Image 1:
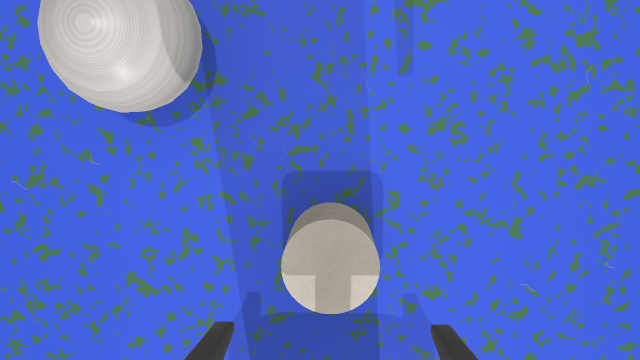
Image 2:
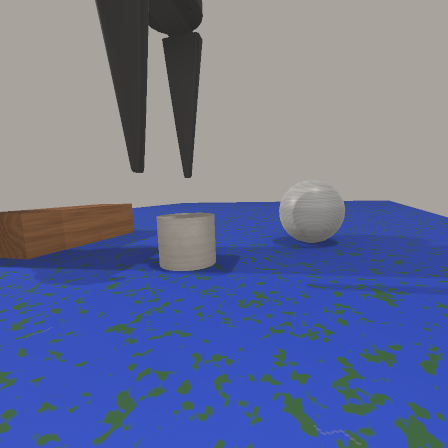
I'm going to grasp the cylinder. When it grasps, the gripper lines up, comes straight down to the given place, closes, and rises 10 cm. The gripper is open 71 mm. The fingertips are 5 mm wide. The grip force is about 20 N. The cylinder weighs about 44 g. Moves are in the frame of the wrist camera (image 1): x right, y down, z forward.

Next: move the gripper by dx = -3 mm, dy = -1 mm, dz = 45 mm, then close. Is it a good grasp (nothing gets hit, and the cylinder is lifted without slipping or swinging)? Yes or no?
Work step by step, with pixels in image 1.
Open fingertips: [245, 290] and [398, 292]
Their height above the table: 21 mm
Way in: clear.
The fingers overlap it by 15 mm from their tips.
They meet a corner or a slope.
That's too steep for friction to hold.
Answer: No

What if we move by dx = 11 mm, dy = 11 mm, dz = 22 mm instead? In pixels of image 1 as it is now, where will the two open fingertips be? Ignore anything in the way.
[271, 334] and [443, 336]

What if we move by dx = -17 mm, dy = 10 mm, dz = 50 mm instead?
[218, 311] and [367, 313]

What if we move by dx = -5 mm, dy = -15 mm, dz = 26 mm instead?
[233, 271] and [401, 272]
